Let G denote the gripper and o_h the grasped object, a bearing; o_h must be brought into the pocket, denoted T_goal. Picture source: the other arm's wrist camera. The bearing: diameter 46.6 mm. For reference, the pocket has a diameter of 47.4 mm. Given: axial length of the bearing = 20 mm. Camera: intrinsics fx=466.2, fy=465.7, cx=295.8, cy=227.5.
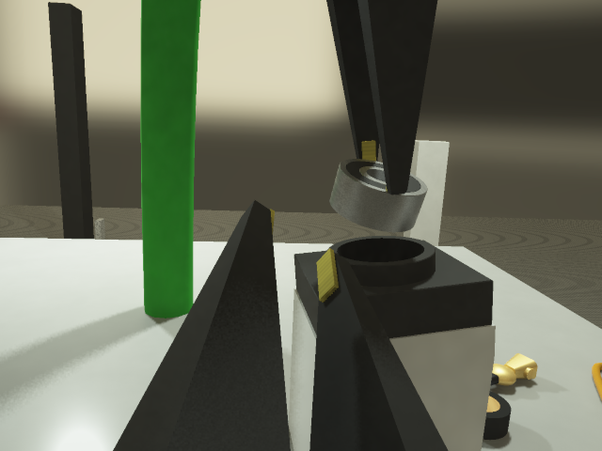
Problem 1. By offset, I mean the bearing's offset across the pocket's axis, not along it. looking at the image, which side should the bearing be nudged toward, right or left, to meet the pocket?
right

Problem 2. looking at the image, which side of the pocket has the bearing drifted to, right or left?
left

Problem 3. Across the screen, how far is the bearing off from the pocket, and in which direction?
3.6 mm to the left

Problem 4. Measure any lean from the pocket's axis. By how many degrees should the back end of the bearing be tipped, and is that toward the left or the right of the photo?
18°, toward the left.

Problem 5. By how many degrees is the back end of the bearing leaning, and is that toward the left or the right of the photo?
18°, toward the right.

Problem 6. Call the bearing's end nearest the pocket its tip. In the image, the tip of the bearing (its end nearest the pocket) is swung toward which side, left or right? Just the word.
left

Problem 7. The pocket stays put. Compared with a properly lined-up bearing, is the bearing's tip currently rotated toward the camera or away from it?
The tip is rotated 11° away from the camera.

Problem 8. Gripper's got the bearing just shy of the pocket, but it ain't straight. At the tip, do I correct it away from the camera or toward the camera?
Toward

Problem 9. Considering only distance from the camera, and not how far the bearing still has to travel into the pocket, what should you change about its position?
Move it farther from the camera

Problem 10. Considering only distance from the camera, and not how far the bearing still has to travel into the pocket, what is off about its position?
It is too close to the camera

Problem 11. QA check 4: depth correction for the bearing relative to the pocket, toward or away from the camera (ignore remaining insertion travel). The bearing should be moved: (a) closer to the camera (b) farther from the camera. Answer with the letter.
b
